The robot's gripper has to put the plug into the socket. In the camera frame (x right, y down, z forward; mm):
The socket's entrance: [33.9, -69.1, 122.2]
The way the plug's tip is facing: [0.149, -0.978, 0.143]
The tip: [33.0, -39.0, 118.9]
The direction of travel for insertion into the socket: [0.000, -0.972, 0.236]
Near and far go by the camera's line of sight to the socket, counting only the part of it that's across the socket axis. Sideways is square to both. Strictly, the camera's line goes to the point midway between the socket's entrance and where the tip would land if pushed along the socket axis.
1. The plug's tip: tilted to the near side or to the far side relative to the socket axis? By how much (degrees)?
Near side, 2°

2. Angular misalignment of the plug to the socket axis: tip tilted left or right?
Right

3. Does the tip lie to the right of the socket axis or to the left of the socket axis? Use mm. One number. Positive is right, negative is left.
-2.1

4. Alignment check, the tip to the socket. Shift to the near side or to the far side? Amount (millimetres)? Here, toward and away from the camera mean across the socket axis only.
Near side, 3.5 mm
